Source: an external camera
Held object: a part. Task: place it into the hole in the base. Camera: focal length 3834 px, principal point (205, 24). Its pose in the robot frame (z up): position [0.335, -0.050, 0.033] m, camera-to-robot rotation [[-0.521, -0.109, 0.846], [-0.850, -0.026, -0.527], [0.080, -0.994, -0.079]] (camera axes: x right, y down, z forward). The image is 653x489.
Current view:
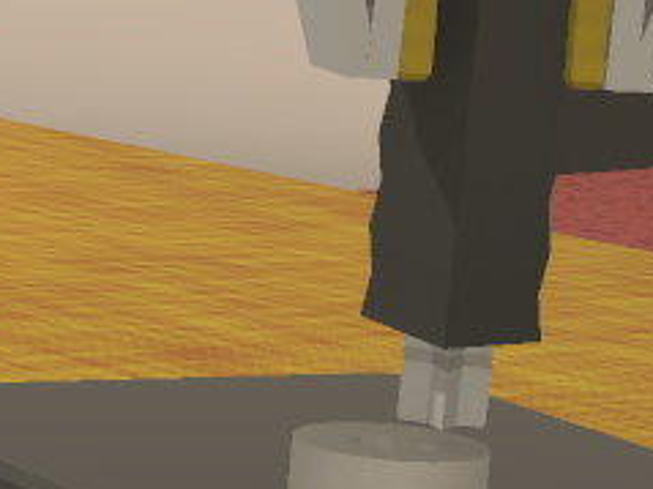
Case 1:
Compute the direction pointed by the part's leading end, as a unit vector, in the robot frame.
[0.07, -0.03, -1.00]
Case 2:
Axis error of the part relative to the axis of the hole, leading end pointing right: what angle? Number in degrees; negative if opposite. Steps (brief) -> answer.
Leading end at (440, 419)
20 mm back along its center line: (473, 107)
If it were straight, that would be at (467, 103)
The difference has a component of 5.7 px right
At about 16.11 px/mm, that's 5.7 / 16.11 = 0.4 mm
Its rear end leans asin(0.4 / 20) = 1° that way, so its leading end points left
Answer: -1
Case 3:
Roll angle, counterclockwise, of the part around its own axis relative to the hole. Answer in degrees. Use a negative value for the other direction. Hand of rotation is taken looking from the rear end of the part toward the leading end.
3
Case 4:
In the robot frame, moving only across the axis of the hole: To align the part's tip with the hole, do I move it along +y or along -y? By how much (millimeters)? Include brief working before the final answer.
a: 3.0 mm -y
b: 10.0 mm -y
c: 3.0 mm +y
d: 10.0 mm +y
Move right ≈ -2.9 mm, along [-0.58, -0.81, 0.00]
Move farther from the camera ≈ -1.1 mm, along [0.81, -0.58, 0.00]
y: -2.9 × -0.81 + -1.1 × -0.58 = 3.0 mm
Answer: c
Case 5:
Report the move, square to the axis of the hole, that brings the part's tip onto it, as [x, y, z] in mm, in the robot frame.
[0.8, 3.0, 0.0]
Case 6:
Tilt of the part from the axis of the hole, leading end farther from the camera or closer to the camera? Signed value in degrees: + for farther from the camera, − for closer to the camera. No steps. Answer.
4
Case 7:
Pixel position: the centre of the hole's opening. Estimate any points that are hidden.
(391, 441)
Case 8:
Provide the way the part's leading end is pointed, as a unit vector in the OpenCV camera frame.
[-0.09, 0.98, 0.15]
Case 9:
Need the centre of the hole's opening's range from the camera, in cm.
24.2 cm
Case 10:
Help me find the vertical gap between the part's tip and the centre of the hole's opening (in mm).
1.5
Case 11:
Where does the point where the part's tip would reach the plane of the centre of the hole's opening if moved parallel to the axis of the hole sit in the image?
(438, 442)
